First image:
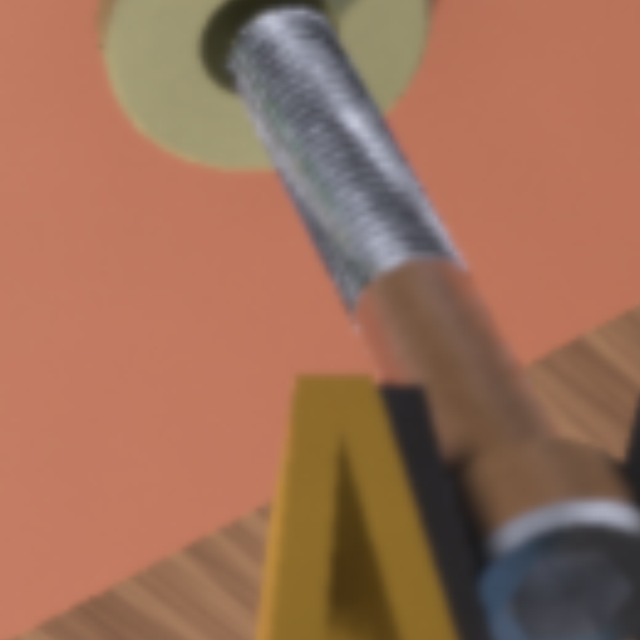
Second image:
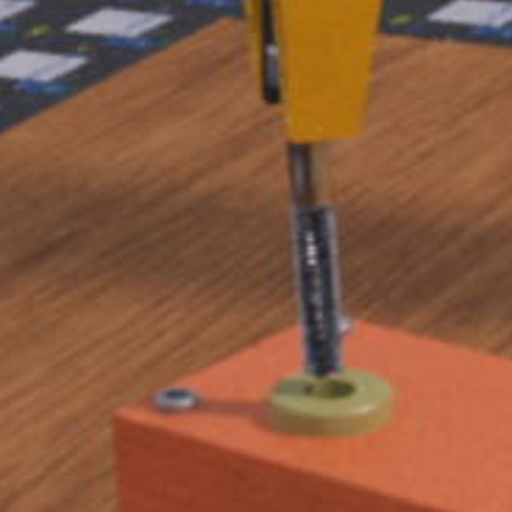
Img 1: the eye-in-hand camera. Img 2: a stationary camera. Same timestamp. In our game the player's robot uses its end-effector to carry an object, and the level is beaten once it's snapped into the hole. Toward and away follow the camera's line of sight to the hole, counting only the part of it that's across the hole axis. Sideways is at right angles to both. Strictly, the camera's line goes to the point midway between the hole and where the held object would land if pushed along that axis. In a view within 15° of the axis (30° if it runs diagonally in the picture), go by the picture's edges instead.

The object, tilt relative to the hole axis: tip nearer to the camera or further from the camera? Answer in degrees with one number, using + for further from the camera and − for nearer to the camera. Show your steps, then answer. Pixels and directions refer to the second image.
Tip at [323, 372]
20 mm back along its center line: [312, 204]
If it were straight, that would be at [318, 207]
The difference has a component of 3.5 px further from the camera
At about 2.87 px/mm, that's 3.5 / 2.87 = 1.2 mm
Its tail end leans asin(1.2 / 20) = 3° that way, so its tip points nearer to the camera
So: -3

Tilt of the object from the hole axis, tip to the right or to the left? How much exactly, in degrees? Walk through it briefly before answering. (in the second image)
Tip at [323, 372]
20 mm back along its center line: [312, 204]
If it were straight, that would be at [318, 207]
The difference has a component of 6.4 px to the left
At about 8.85 px/mm, that's 6.4 / 8.85 = 0.7 mm
Its tail end leans asin(0.7 / 20) = 2° that way, so its tip points to the right
So: 2° right
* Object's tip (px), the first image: [282, 53]
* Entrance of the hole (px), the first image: [269, 41]
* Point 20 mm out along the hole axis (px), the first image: [362, 295]
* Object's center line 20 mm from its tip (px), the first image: [413, 304]
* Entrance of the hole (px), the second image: [330, 389]
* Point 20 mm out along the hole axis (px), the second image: [325, 226]
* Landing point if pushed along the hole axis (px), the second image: [324, 390]
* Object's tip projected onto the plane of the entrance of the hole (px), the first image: [272, 27]

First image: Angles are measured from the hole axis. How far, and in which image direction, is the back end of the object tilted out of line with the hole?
4° to the right
